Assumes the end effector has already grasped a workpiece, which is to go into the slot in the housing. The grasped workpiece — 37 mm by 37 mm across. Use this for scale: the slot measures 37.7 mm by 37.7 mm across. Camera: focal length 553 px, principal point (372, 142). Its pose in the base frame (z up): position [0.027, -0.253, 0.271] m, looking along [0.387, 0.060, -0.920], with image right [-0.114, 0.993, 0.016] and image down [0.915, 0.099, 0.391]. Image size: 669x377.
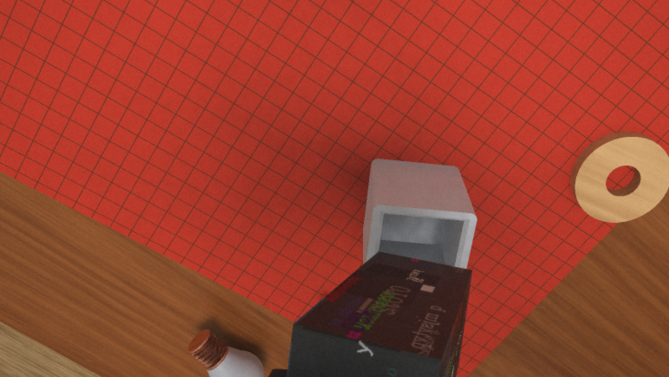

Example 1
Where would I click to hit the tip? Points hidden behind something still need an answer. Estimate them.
(418, 306)
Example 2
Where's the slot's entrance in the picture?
(418, 253)
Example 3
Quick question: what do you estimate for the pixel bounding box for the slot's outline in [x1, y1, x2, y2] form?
[374, 215, 464, 289]
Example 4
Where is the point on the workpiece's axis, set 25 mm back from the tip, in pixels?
(405, 328)
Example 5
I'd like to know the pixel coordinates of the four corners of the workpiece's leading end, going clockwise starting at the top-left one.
(380, 253), (470, 271), (457, 361), (369, 339)
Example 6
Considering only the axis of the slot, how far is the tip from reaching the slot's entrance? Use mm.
47.7 mm
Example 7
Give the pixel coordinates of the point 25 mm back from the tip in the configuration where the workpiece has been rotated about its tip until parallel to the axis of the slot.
(425, 354)
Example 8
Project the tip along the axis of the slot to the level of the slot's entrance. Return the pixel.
(408, 238)
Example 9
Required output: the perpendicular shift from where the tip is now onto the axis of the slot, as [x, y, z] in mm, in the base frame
[7.6, 5.7, 0.0]
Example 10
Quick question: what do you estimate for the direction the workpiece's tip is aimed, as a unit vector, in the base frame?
[0.32, 0.31, -0.89]
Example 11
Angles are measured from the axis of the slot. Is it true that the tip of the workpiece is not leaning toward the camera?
Yes
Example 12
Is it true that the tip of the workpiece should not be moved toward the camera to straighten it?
No
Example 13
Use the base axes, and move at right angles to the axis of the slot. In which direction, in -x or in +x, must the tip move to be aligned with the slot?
+x
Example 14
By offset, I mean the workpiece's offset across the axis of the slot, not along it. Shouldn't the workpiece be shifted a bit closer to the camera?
No
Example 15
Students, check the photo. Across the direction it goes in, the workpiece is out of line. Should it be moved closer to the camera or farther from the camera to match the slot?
Farther
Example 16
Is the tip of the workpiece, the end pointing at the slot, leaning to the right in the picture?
Yes
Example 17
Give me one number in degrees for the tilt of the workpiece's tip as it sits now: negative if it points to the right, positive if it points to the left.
-12°
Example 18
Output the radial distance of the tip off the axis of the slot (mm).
9.5
